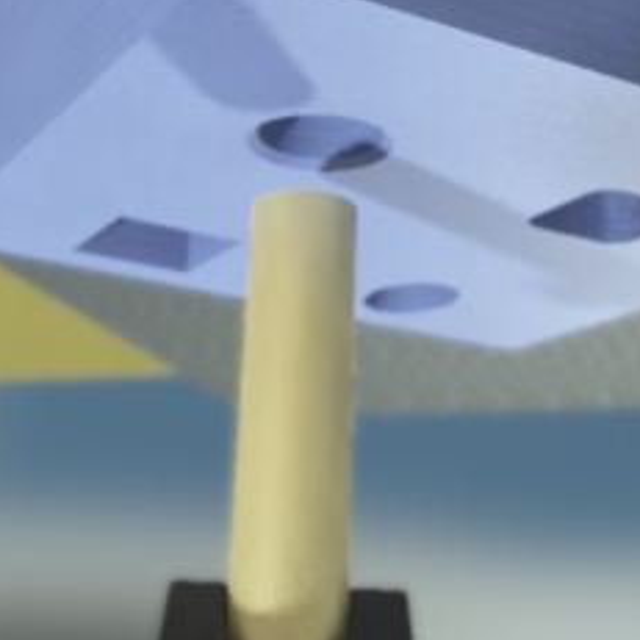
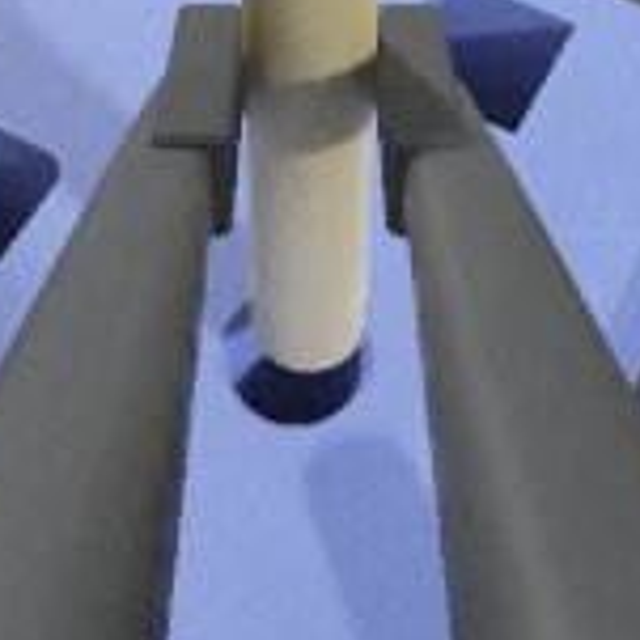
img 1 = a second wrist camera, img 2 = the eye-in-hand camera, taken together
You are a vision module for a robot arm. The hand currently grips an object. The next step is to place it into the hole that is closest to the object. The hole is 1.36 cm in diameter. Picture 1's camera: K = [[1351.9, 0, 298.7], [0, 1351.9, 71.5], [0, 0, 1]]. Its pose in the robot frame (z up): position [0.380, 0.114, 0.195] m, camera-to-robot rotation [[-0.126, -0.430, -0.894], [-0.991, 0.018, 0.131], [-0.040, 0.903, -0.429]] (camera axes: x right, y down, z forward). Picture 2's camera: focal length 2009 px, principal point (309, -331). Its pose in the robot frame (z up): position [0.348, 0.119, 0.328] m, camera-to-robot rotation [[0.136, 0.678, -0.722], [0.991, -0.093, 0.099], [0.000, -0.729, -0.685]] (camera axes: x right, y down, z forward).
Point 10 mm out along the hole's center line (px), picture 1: (316, 234)
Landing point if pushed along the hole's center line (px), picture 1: (307, 144)
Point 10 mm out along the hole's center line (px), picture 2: (295, 304)
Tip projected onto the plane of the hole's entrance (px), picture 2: (308, 354)
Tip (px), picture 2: (308, 317)
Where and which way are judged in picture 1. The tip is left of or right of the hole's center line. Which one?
Left
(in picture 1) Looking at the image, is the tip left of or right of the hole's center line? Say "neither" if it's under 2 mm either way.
neither
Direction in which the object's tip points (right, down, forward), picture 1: [0.04, -0.89, 0.46]
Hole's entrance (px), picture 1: (319, 144)
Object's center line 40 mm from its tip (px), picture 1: (286, 627)
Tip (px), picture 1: (304, 209)
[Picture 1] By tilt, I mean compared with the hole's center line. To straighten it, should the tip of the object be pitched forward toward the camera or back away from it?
The tip should be pitched forward toward the camera.
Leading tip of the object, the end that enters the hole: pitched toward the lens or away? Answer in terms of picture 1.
Away
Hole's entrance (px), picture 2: (295, 356)
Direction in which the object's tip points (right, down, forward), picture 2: [0.00, 0.70, 0.71]
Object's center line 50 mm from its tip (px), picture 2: (309, 19)
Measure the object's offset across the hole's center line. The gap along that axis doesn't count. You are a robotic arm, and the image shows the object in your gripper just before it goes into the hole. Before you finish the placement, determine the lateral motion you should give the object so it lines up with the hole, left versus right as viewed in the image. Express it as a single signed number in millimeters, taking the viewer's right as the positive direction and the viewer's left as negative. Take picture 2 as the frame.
-1 mm
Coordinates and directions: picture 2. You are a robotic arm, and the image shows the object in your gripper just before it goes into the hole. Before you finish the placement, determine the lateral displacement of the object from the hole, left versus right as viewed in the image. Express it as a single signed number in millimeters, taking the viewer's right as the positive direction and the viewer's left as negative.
+1 mm
